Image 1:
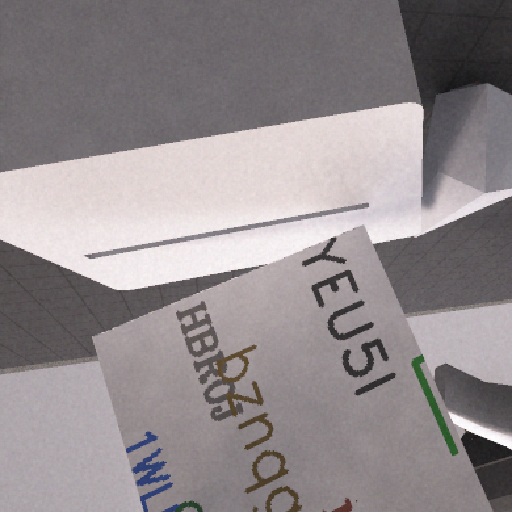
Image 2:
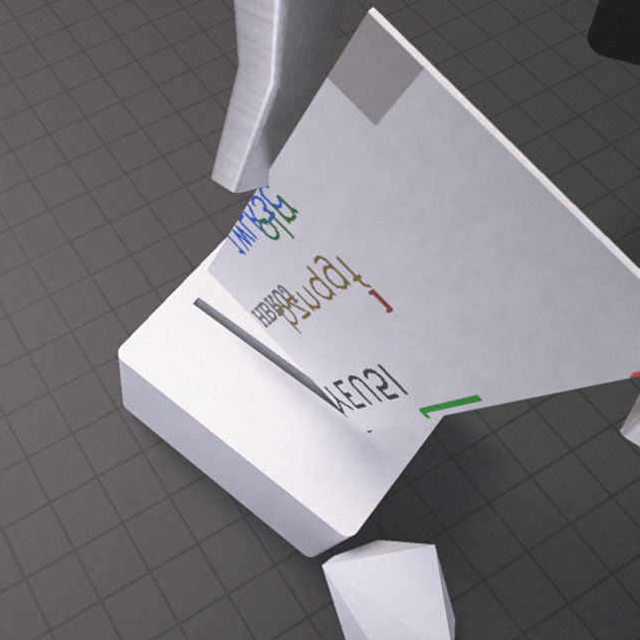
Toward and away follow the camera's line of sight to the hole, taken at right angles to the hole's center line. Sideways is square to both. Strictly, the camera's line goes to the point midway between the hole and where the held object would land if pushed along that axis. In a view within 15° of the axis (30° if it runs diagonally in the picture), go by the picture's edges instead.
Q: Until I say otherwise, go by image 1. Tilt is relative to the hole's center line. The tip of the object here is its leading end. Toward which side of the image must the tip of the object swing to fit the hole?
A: Right
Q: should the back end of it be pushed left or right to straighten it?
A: left
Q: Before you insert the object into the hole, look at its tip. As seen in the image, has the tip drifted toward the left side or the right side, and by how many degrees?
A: The left side, 14.6 degrees
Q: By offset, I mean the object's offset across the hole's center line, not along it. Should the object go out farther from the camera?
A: No
